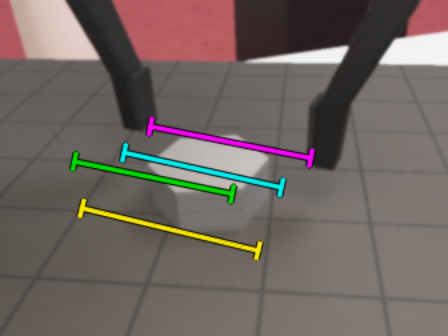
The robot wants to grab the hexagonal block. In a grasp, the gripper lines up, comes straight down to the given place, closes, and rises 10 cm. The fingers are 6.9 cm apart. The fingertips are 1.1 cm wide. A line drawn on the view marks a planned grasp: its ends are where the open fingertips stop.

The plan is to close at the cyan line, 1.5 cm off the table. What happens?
It's held firmly, and lifts cleanly.
